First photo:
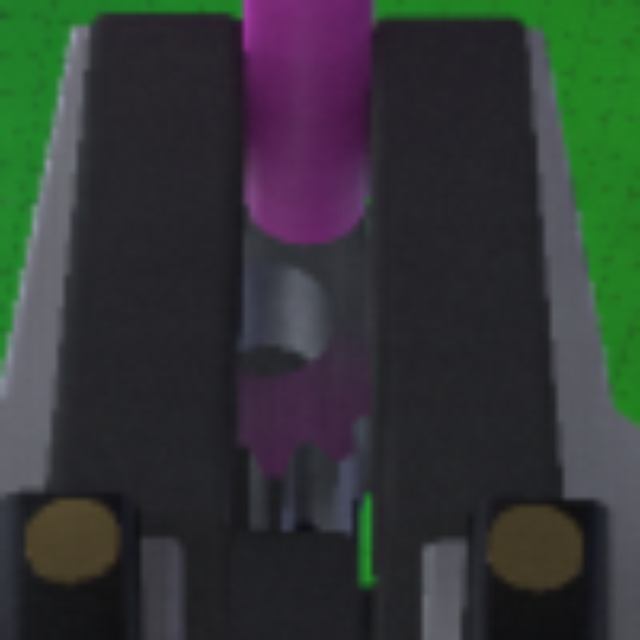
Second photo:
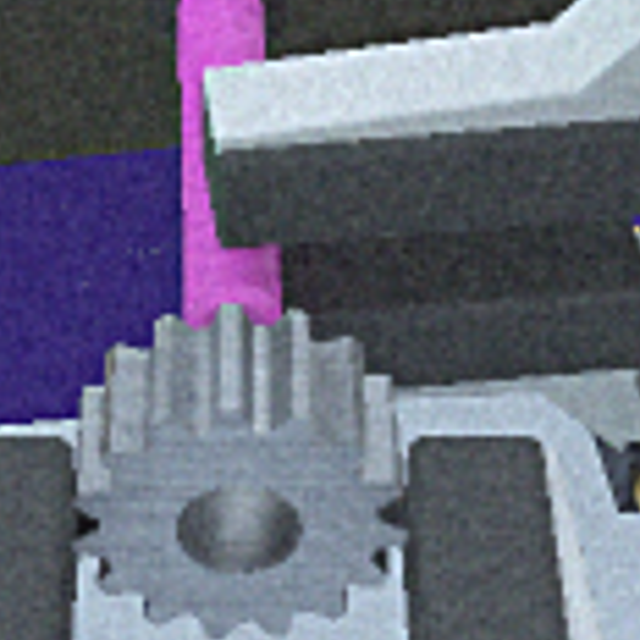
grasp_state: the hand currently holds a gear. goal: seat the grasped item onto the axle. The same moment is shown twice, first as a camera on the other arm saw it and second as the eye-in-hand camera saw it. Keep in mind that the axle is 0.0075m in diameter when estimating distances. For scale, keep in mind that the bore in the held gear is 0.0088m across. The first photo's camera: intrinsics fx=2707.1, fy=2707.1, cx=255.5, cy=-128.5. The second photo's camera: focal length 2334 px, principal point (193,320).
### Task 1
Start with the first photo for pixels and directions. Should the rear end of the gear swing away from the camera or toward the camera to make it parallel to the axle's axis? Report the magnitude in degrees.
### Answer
2 degrees toward
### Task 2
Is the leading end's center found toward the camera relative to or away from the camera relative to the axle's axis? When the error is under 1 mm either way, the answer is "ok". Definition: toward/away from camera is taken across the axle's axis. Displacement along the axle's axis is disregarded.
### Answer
ok
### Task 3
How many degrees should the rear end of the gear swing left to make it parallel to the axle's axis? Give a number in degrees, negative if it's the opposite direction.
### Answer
0
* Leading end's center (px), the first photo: (267,319)
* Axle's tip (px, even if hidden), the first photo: (306,204)
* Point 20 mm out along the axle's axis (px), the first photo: (305,378)
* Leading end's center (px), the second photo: (239,423)
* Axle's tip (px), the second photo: (234,329)
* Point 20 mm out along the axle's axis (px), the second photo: (242,520)
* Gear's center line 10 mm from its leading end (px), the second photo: (238,525)
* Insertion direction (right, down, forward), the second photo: [-0.02, -0.67, 0.74]
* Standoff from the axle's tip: 13 mm
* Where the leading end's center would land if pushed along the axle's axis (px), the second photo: (233,305)
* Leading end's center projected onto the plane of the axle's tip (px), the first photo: (266,203)
